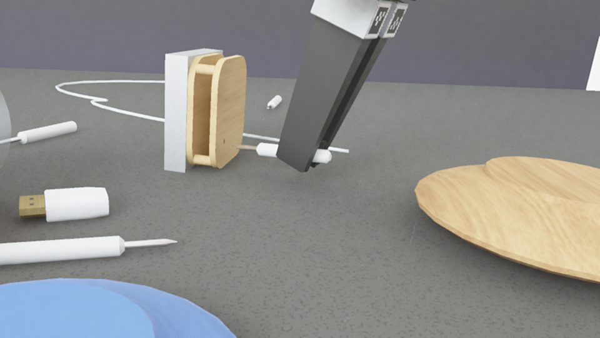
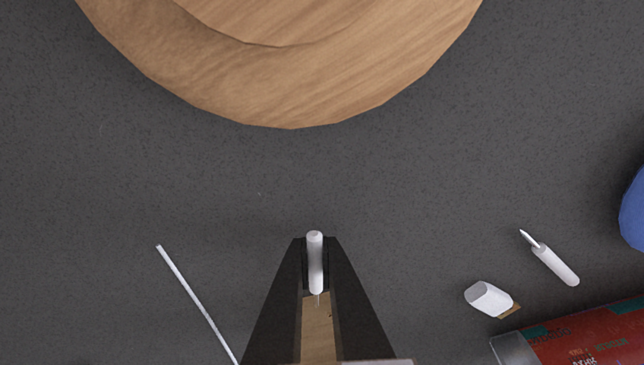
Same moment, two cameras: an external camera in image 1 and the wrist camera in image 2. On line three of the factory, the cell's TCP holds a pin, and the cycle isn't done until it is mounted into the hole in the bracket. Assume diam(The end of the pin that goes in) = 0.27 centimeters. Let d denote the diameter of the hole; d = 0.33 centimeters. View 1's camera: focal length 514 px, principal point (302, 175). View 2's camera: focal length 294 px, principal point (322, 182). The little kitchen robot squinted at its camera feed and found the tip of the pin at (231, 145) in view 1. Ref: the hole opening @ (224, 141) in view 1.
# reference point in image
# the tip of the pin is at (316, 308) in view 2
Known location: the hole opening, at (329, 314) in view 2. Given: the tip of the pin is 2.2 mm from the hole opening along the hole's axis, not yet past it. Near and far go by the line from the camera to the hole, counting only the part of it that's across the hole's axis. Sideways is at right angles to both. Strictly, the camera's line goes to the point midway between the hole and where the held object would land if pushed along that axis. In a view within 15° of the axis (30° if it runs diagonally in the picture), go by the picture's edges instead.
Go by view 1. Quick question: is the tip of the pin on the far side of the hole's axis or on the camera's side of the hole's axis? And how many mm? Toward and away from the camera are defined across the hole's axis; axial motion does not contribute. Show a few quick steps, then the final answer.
View 1: tip at (231, 145), hole at (224, 141)
View 2: tip at (316, 308), hole at (329, 314)
Let g be the gap along the axis, d the offset away from view 1's camera, and s the offset downward in view 1
s ≈ 1.8 mm
In view 1 it looks 4.0 mm out along the axis: 0.96 g + 0.27 d = 4.0
In view 2 it looks -4.3 mm across the axis (right is positive): -0.78 d + 0.62 s = -4.3
Solving: g = 2.2 mm, d = 6.9 mm
Answer: far side, 6.9 mm

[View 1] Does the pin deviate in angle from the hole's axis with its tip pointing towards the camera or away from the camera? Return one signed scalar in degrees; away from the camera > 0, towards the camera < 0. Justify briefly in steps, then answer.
If it were straight, the pin would be seen about 75° from end-on
It's seen about 56° from end-on
Its rear end leans 75 - 56 = 19° towards the camera, so its tip points away from the camera
Answer: +19
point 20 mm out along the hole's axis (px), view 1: (259, 146)
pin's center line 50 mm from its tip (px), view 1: (311, 154)
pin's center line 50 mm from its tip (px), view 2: (314, 249)
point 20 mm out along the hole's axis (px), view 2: (316, 292)
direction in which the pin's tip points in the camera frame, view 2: [0.01, 0.79, 0.62]
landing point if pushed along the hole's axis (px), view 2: (318, 310)
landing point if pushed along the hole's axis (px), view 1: (227, 145)

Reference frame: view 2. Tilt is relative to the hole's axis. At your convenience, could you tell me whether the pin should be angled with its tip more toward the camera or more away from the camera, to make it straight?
Toward

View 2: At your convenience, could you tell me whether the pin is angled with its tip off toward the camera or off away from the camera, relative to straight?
Away
